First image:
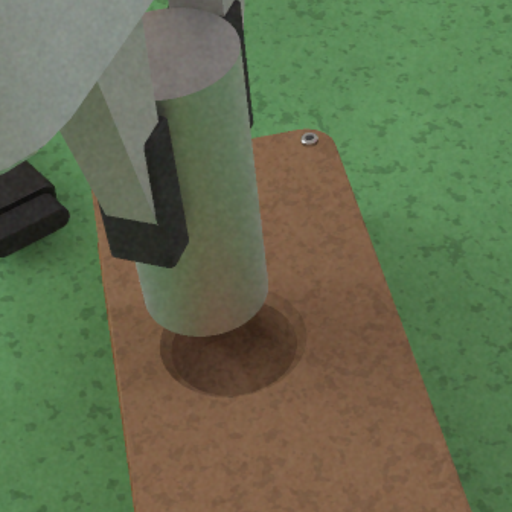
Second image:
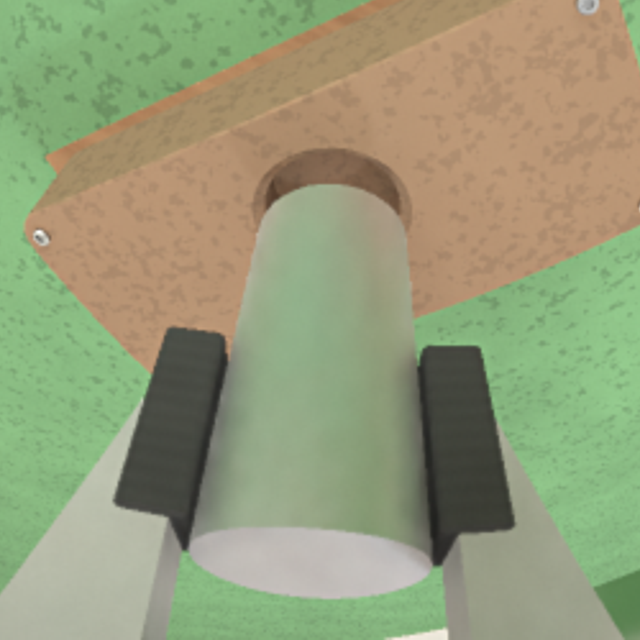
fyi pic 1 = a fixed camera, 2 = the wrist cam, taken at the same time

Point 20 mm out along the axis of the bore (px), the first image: x=221, y=267
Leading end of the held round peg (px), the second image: x=332, y=243
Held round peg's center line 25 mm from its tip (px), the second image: x=323, y=366
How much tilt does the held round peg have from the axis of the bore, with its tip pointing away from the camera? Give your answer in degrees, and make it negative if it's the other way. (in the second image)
0
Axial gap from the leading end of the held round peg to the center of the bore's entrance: 13 mm
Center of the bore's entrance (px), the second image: x=332, y=215
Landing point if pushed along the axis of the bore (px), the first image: x=213, y=334
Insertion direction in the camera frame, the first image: [0.11, 0.64, 0.76]
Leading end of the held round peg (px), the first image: x=206, y=289
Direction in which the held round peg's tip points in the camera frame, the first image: [0.11, 0.63, 0.77]
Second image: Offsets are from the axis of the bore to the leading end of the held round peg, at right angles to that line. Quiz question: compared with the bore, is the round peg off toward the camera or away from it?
Toward it
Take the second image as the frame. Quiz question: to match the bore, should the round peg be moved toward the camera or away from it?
Away from it
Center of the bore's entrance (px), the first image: x=232, y=339
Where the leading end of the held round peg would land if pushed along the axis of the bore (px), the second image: x=334, y=197
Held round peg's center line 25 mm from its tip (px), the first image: x=188, y=189
